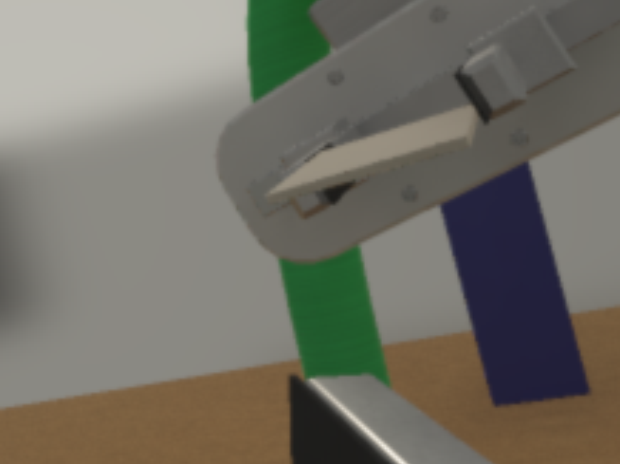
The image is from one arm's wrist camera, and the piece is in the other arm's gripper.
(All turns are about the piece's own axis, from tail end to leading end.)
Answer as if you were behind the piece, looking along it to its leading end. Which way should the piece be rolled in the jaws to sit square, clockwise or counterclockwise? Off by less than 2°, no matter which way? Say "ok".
Clockwise
